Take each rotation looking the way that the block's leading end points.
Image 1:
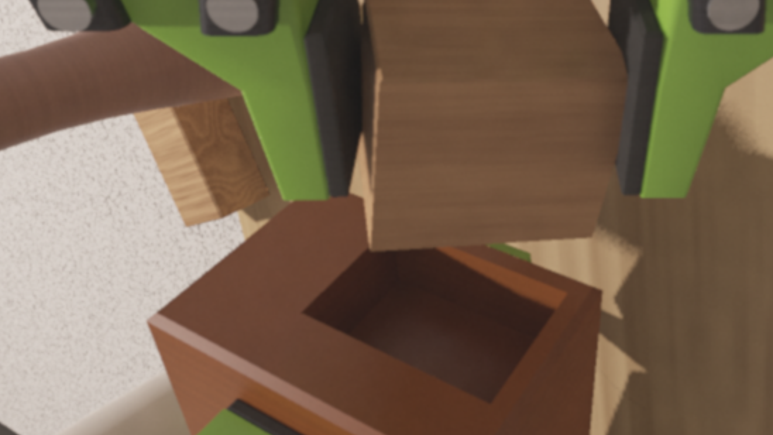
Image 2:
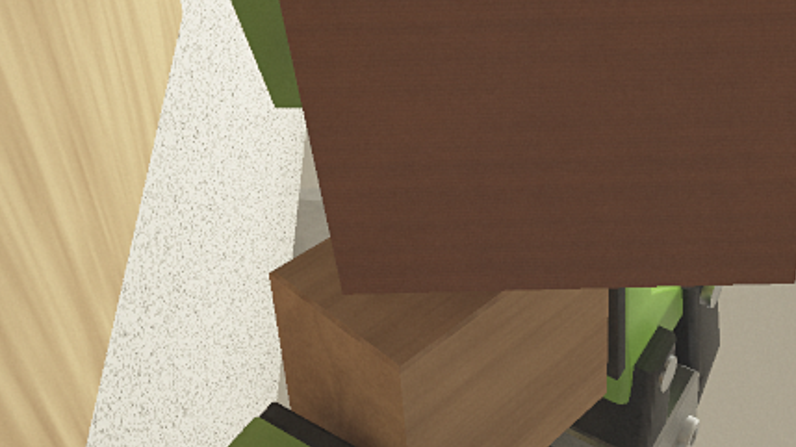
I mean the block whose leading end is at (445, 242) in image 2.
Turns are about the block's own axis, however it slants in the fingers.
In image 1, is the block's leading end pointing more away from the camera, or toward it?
away

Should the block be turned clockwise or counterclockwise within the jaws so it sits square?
clockwise

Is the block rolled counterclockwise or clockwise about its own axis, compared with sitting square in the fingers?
counterclockwise

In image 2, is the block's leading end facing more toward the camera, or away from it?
toward
